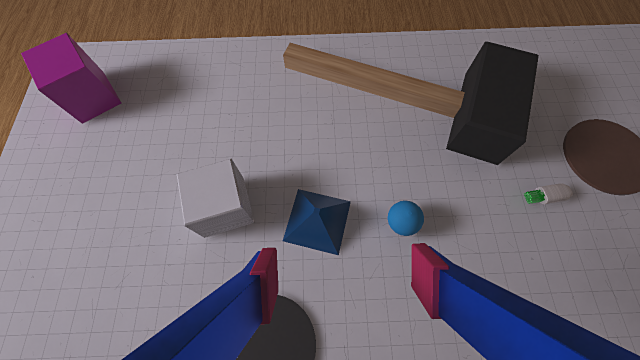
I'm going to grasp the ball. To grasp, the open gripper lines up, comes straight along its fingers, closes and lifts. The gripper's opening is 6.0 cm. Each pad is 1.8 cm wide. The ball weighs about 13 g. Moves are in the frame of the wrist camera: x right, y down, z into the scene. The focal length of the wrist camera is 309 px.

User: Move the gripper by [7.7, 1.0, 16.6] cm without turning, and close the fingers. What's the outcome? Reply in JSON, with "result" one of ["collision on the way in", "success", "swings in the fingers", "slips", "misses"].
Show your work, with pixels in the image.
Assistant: Open fingertips: [378, 231] and [439, 229]
Their height above the table: 1.5 cm
Way in: clear.
The fingers overlap it by 1.4 cm from their tips.
Width at the pads: 3.2 cm
Once gripped, the pads press on it about 15° from head-on.
Weight: about 13 g
Center of mass: [405, 218]
The pads can hold that.
Answer: {"result": "success"}
